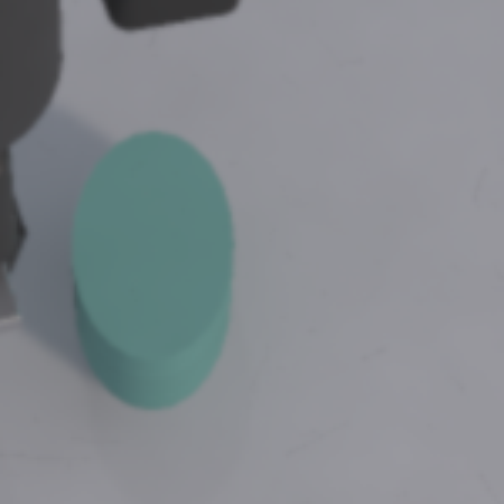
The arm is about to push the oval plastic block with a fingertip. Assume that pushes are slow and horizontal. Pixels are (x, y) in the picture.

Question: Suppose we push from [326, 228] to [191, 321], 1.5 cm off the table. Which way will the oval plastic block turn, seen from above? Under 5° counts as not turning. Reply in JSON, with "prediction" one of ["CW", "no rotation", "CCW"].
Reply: {"prediction": "CW"}
